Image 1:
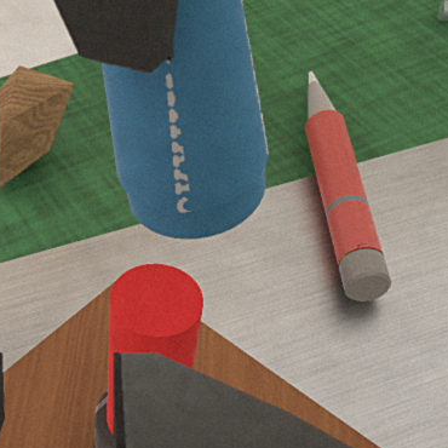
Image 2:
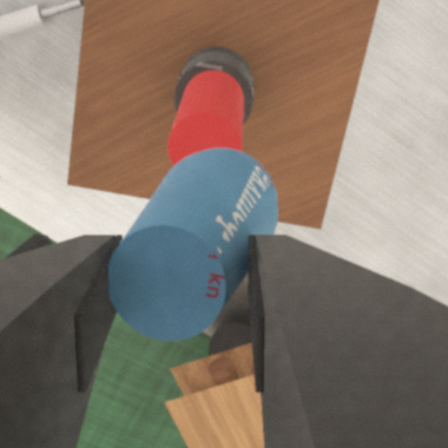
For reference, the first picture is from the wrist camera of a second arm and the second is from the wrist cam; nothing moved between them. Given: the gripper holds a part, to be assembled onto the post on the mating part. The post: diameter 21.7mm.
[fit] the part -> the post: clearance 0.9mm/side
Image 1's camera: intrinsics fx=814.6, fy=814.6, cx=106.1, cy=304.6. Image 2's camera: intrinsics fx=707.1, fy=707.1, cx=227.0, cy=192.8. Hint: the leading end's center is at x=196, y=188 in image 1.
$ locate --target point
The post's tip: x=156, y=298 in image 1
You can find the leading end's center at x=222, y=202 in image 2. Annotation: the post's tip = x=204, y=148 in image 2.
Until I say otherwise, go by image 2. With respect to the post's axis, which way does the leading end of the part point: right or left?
Right
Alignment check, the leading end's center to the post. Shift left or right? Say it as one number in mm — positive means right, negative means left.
-7
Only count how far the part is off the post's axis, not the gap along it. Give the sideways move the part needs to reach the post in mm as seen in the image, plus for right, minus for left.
-7 mm
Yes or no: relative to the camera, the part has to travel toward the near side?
Yes
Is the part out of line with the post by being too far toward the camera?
No
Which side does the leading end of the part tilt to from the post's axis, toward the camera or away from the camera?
Away
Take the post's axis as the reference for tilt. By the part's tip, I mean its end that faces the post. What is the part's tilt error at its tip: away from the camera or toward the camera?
The tip is off by 9° away from the camera.
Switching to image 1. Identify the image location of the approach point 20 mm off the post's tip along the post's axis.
x=162, y=239
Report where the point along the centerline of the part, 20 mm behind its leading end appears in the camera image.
x=183, y=111
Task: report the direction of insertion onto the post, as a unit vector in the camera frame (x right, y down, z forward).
[-0.01, 0.62, 0.78]
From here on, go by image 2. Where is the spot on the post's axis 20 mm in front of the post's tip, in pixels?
x=200, y=172
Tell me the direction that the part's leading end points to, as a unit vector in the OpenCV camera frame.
[0.15, -0.22, 0.96]
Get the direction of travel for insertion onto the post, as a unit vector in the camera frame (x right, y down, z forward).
[0.03, -0.38, 0.92]
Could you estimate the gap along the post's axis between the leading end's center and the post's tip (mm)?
32
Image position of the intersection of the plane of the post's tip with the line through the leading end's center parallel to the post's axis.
x=226, y=159
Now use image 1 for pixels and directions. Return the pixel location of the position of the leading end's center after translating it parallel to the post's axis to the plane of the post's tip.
x=182, y=287
